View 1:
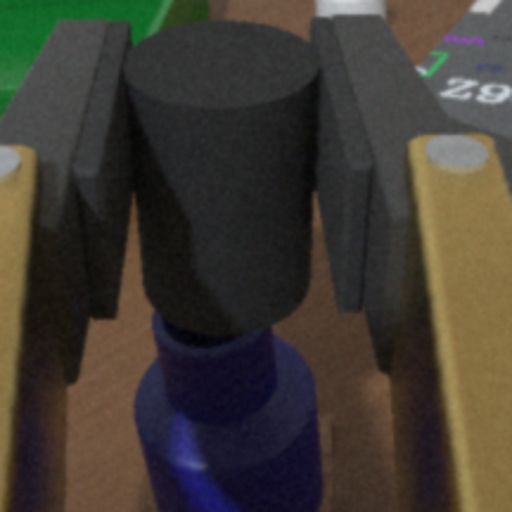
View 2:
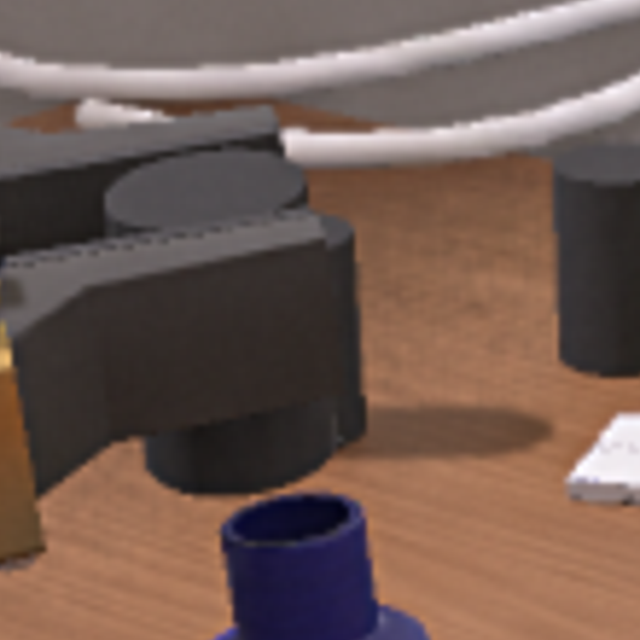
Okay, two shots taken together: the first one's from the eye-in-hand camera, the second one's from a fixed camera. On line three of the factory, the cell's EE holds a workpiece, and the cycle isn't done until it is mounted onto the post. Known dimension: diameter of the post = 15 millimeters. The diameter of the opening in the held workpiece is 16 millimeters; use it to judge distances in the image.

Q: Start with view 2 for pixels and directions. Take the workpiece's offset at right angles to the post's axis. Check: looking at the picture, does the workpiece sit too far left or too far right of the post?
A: Too far left

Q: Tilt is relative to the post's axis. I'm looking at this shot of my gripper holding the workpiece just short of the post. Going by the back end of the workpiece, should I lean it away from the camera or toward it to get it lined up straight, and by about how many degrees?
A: Away from the camera, 5.5°

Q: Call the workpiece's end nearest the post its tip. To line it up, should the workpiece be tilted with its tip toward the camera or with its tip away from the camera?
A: Tilt it 5.5° with its tip toward the camera.

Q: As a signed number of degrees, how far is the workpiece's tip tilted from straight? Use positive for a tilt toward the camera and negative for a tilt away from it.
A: -5.5°

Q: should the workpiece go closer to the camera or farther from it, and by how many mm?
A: farther from the camera, 3.4 mm

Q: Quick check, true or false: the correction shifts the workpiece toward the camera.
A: False

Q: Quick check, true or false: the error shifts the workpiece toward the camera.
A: True
